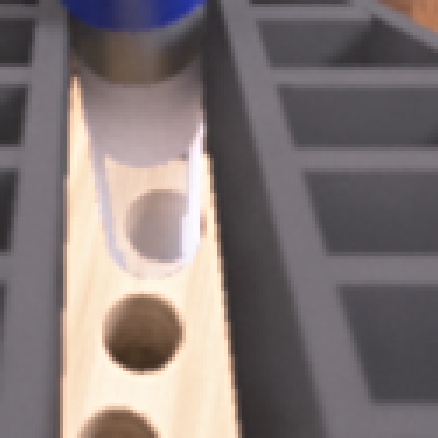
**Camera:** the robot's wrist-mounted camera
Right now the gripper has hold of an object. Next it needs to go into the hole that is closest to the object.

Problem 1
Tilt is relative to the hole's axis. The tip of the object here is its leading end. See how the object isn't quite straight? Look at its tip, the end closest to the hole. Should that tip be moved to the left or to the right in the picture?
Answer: Left
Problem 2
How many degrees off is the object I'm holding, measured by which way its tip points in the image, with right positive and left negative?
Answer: 2°
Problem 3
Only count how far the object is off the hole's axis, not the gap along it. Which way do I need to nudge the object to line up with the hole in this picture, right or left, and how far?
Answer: Left, 0.7 mm
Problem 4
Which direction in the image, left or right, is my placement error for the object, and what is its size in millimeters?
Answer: Right, 0.7 mm
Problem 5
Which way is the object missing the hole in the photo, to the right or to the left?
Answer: It's missing it to the right.
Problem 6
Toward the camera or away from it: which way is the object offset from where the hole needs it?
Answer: Toward
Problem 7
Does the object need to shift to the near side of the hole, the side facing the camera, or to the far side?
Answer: far
